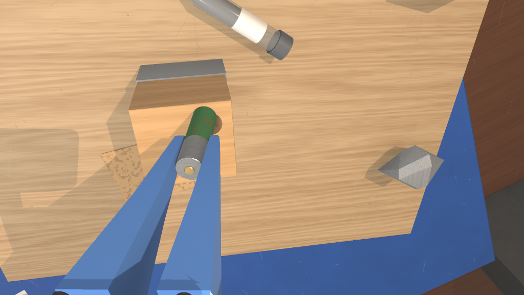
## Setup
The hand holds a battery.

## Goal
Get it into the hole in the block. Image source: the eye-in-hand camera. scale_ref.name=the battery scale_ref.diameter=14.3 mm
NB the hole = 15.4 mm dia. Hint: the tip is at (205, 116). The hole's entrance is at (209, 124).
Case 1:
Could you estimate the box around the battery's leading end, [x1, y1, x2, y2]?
[193, 105, 216, 126]
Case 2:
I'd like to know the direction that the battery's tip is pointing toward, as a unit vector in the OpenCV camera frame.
[0.03, -0.59, 0.80]
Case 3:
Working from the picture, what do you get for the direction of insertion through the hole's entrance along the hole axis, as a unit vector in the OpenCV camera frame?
[-0.17, -0.52, 0.84]
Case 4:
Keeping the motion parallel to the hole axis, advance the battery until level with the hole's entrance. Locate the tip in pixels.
(204, 114)
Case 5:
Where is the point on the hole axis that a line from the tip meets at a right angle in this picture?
(210, 126)
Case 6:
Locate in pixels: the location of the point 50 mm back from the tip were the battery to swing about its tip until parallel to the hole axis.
(209, 161)
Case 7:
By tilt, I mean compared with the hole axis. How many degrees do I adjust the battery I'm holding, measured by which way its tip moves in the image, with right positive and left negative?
-12°
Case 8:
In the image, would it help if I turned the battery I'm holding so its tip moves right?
No
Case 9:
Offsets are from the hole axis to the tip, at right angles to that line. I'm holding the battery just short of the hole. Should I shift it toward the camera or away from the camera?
I should shift it away from the camera.
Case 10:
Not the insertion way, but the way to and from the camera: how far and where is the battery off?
7.0 mm too close to the camera
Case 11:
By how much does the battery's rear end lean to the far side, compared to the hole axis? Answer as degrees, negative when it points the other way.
5
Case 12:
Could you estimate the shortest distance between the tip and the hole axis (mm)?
7.5 mm
